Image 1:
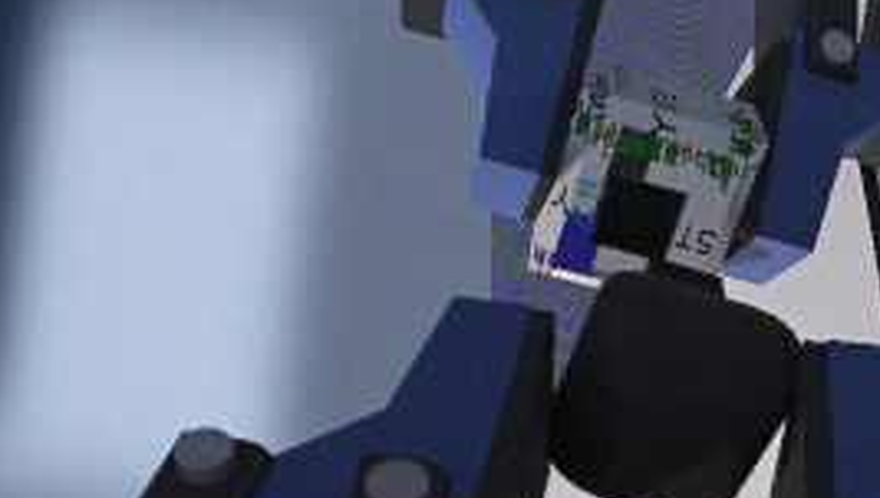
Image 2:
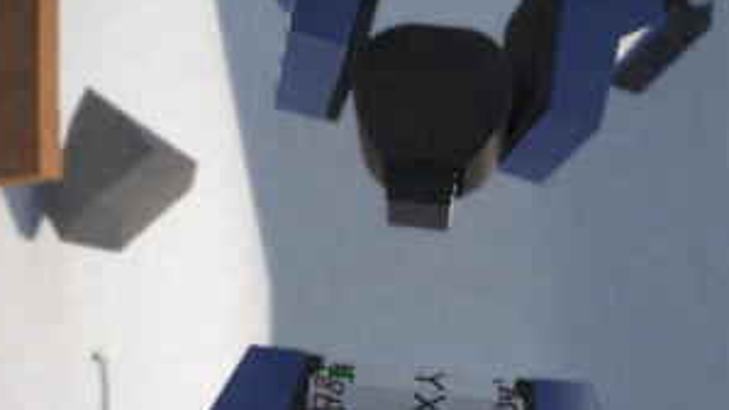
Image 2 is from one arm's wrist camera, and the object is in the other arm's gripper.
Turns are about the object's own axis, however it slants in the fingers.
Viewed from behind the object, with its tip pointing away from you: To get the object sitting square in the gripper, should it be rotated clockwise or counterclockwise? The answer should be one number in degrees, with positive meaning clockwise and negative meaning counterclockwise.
-16
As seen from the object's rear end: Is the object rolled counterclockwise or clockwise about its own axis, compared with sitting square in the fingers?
Clockwise
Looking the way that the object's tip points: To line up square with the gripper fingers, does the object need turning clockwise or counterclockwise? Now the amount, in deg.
Counterclockwise, 16°
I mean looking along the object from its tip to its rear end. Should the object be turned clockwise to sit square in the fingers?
Yes
